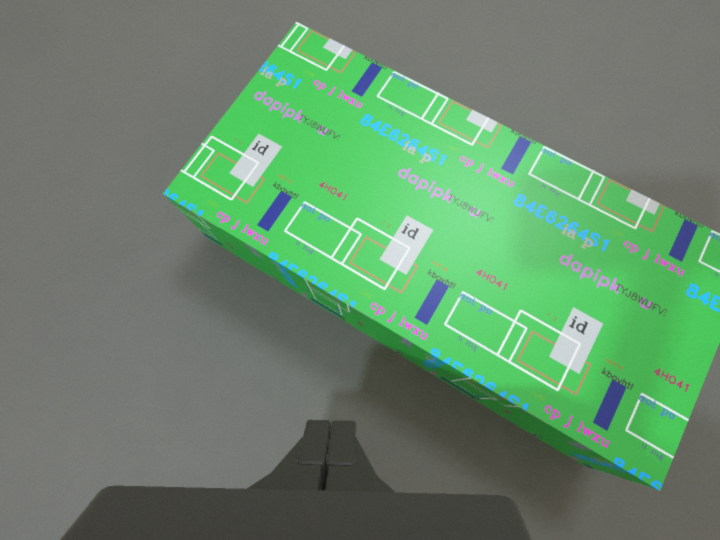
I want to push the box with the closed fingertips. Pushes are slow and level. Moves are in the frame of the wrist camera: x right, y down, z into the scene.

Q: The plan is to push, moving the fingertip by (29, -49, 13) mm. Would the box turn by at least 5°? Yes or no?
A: No

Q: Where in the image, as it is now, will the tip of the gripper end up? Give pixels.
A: (422, 269)

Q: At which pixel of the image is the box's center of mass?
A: (440, 244)

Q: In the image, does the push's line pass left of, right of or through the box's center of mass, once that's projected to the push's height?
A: Through it

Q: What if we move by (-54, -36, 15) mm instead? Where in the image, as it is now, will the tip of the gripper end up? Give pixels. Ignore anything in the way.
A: (170, 309)

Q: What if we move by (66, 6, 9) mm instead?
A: (544, 444)
